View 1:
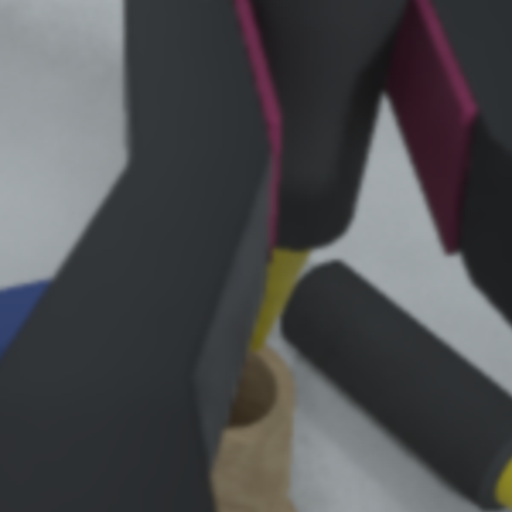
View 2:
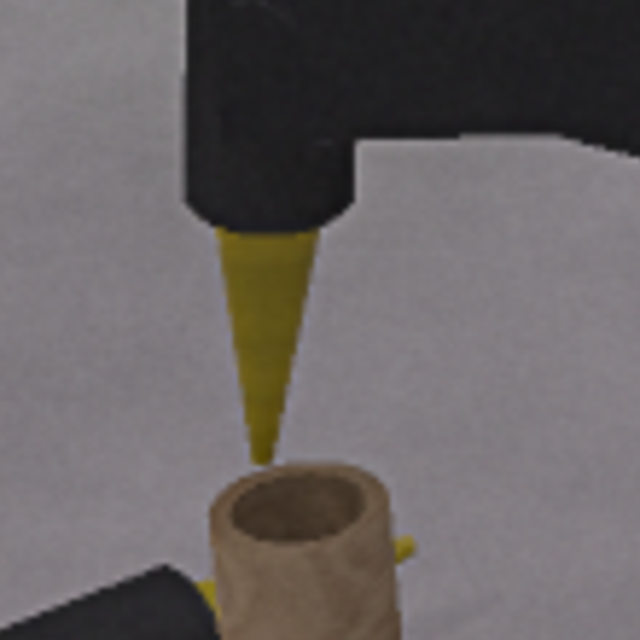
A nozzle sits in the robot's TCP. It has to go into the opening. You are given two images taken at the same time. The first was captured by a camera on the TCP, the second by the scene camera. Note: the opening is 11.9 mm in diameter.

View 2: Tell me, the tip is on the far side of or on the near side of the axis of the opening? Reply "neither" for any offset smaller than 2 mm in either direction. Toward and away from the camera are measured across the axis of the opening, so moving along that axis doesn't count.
far side
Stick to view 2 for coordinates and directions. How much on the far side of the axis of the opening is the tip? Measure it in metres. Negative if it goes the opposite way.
0.0042
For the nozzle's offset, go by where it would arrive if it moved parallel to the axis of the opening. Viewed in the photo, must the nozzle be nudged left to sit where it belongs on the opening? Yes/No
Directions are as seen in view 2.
No
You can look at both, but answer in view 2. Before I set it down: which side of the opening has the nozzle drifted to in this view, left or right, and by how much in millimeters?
Left, 2.7 millimeters
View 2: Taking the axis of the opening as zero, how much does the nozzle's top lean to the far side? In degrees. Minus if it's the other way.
4
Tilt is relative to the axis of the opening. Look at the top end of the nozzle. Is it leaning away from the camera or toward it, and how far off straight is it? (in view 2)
Away from the camera, 4 degrees
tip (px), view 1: (254, 344)
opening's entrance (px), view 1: (224, 384)
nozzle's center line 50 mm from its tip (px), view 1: (319, 23)
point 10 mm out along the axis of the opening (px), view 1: (226, 322)
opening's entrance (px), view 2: (299, 507)
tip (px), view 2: (262, 460)
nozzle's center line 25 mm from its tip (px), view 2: (268, 199)
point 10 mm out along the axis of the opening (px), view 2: (289, 408)
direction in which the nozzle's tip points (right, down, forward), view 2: [-0.08, 0.95, 0.31]
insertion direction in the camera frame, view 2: [0.01, 0.92, 0.39]
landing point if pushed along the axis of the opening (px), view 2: (265, 487)
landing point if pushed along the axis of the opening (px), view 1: (253, 360)
